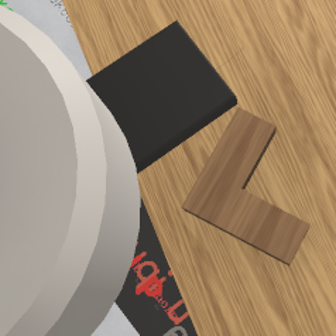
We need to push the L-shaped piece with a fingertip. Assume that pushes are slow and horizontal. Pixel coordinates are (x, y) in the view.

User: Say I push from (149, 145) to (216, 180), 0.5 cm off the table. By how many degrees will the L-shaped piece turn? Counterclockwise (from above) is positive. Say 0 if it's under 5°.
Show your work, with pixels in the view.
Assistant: In the view, it goes mostly right.
The center of mass is at (243, 191).
The push's line passes through the center of mass.
Pushing right, through the center of mass, slides it with almost no turn.
Answer: 0
